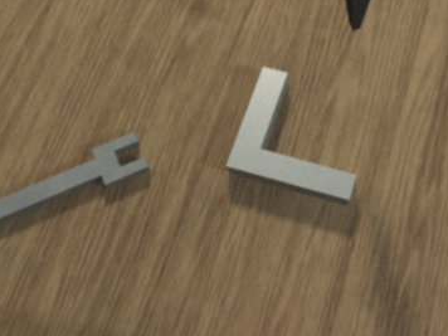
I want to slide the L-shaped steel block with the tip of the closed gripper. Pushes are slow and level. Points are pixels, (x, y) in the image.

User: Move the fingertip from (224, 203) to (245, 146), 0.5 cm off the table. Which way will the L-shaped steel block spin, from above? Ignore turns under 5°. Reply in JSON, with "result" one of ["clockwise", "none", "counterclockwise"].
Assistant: {"result": "clockwise"}

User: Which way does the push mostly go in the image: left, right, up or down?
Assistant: up
